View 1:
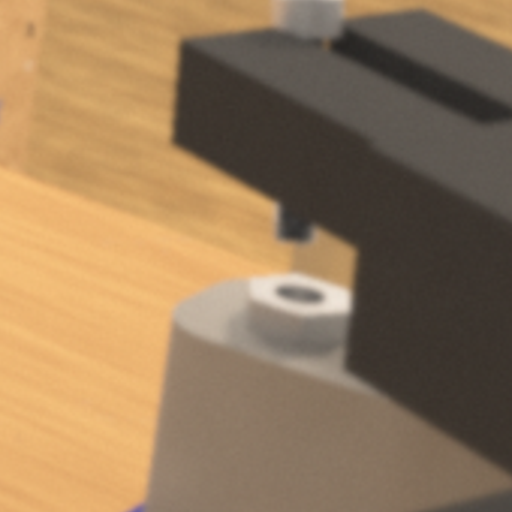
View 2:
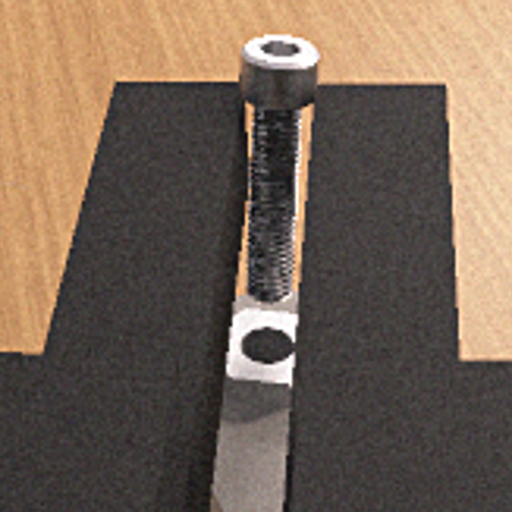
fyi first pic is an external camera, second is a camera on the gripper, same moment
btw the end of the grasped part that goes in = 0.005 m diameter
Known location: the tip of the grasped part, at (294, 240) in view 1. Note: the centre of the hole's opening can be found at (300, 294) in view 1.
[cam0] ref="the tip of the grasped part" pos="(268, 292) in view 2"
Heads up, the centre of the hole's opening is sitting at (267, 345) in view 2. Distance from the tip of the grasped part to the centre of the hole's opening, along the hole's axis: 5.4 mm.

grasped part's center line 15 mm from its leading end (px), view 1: (301, 104)
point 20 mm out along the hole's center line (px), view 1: (328, 119)
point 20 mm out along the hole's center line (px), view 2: (271, 194)
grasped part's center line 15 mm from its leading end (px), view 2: (274, 164)
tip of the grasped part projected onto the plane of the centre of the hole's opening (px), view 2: (268, 330)
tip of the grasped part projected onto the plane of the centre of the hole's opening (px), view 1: (287, 286)
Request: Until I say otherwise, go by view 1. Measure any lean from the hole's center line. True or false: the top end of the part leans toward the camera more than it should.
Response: False
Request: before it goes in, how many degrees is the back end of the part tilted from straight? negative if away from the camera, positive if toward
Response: -8°
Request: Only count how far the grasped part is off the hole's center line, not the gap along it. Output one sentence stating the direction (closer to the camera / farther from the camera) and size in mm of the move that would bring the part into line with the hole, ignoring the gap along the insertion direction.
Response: Move it 1.7 mm closer to the camera.
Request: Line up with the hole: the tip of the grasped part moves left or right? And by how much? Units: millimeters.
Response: 1.6 mm right
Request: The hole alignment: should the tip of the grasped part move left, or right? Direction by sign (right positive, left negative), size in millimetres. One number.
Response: 1.6
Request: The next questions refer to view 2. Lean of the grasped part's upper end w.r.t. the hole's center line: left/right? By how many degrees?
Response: 1° right
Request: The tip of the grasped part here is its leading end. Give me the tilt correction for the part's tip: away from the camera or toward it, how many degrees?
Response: Away from the camera, 10°
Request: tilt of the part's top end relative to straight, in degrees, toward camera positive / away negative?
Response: -10°
